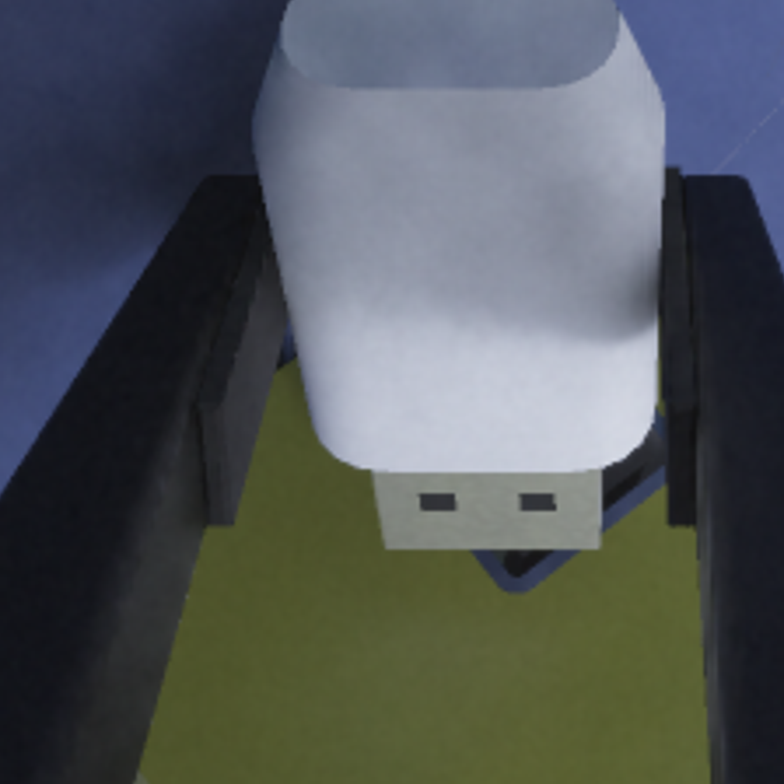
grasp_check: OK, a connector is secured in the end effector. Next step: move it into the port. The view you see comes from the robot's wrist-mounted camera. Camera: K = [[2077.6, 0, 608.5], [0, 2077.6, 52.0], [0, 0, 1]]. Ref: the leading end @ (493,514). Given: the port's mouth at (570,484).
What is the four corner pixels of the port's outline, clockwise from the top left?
(461,514), (623,393), (676,455), (515,581)
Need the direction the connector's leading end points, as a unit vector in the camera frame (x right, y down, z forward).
[0.00, 0.65, 0.76]
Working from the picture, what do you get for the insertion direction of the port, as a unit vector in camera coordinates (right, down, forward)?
[-0.12, 0.50, 0.86]
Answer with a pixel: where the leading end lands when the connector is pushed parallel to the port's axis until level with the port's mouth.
(485,551)
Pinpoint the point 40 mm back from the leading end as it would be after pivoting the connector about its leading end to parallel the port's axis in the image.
(564,202)
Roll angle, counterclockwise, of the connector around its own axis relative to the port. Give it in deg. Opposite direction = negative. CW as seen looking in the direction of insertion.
-40
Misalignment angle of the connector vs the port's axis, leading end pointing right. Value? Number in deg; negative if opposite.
+9
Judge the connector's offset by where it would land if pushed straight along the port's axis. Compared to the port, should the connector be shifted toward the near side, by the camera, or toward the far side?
Toward the far side, 5 mm.
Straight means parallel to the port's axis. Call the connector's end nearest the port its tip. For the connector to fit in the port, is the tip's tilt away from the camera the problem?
No
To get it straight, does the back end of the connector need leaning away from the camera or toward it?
Toward the camera
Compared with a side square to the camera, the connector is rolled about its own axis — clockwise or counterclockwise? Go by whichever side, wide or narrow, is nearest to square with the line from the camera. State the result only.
clockwise
